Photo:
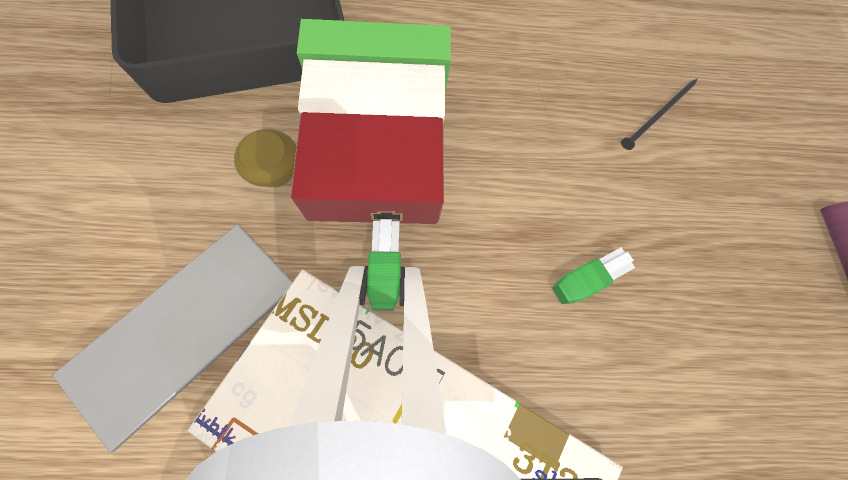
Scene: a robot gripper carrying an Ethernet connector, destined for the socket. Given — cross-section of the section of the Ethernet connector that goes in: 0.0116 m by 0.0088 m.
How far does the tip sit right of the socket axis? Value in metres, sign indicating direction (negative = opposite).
0.000

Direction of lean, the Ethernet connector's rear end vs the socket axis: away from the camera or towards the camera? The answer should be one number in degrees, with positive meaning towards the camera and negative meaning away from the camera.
0.0

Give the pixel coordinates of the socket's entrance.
(386, 216)

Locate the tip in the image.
(386, 223)

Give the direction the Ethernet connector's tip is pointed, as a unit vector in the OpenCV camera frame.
[0.01, -0.96, 0.29]

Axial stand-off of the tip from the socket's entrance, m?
0.003 m

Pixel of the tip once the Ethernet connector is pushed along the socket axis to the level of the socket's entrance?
(386, 216)

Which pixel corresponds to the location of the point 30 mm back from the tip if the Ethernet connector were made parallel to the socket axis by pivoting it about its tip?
(384, 288)
